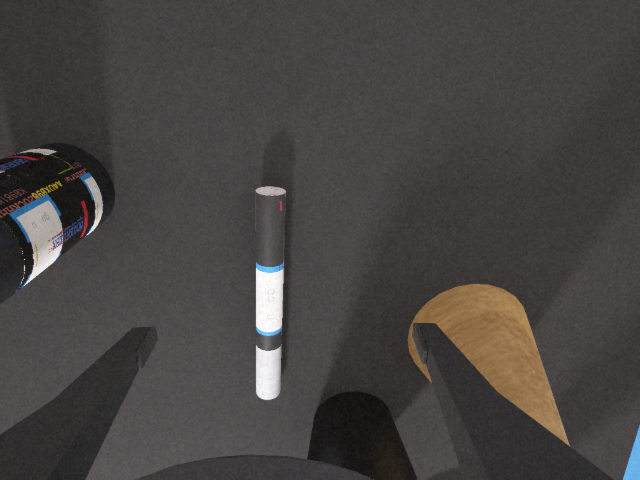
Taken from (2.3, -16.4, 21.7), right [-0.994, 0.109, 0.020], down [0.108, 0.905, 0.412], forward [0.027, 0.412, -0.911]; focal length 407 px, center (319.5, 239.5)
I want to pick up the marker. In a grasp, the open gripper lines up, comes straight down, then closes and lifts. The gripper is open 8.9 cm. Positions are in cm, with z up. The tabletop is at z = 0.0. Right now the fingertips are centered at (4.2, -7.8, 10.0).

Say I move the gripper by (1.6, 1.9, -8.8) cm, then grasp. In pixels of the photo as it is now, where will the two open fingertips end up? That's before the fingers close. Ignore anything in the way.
(192, 266) and (349, 264)

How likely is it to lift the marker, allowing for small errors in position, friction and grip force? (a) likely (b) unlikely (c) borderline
c

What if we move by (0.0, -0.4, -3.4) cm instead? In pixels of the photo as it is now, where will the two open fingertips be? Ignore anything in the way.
(182, 275) and (394, 273)

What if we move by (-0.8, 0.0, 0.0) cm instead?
(179, 330) and (434, 326)
